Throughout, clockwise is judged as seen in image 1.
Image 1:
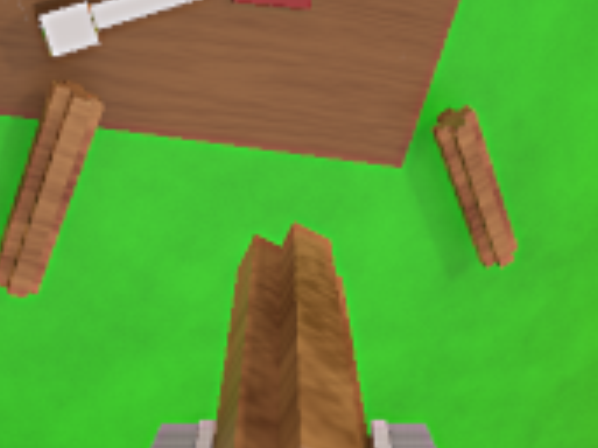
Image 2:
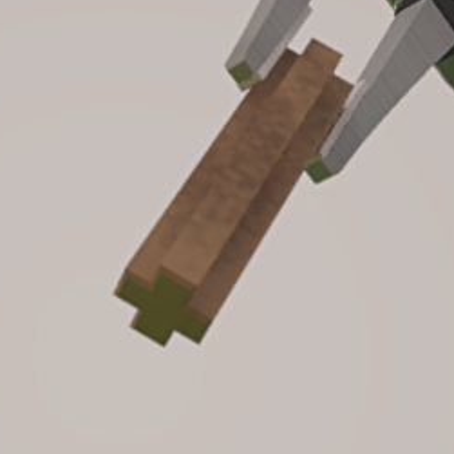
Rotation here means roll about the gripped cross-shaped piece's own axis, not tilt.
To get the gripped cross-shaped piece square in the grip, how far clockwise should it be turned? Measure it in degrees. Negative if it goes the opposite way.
-27
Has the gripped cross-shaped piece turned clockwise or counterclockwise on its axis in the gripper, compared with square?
Clockwise
